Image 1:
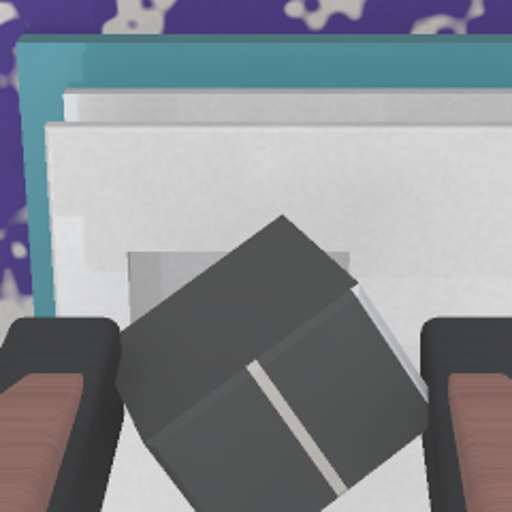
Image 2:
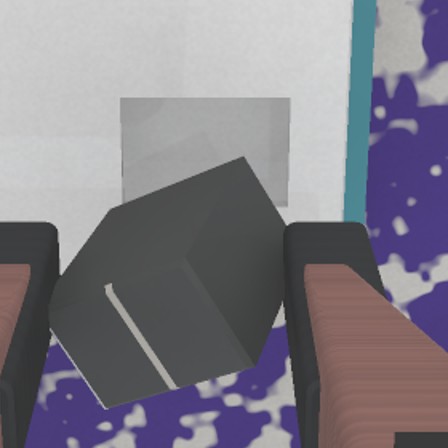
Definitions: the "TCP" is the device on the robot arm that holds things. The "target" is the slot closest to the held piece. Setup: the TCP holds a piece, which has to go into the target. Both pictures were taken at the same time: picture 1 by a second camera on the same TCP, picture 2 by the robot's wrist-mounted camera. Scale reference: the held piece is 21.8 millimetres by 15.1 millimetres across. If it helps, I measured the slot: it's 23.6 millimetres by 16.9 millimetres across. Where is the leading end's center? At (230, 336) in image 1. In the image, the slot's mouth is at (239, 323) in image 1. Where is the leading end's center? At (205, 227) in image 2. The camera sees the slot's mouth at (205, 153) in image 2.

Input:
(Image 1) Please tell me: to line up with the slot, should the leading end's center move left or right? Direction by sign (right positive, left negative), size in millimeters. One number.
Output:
0.7
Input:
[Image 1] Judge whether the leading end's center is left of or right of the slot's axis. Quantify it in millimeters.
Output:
0.7 mm left
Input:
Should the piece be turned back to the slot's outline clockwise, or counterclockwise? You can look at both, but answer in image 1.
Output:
clockwise
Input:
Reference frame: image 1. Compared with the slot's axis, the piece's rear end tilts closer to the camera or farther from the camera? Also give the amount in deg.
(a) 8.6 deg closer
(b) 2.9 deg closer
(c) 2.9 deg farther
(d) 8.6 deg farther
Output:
a
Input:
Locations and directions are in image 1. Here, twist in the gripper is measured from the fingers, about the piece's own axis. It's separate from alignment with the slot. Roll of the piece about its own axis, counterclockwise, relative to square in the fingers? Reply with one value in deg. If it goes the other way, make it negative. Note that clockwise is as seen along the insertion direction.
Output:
32.3
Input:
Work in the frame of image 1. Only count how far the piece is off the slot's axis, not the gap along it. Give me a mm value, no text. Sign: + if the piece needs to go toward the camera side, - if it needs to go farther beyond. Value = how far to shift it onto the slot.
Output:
-4.8
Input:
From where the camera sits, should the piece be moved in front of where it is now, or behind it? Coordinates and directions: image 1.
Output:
behind
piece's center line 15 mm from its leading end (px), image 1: (273, 393)
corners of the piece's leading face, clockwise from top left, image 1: (105, 347), (278, 220), (349, 326), (183, 451)
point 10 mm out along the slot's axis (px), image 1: (234, 367)
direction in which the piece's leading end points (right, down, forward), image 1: [-0.31, -0.19, 0.93]
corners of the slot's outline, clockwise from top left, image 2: (119, 97), (290, 97), (287, 207), (122, 207)
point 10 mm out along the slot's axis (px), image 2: (205, 184)
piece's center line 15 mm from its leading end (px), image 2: (166, 296)
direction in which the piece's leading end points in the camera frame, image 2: [0.31, -0.41, 0.85]
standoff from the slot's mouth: 12.7 mm
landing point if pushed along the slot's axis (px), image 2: (206, 184)
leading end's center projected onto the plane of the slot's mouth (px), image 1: (237, 282)
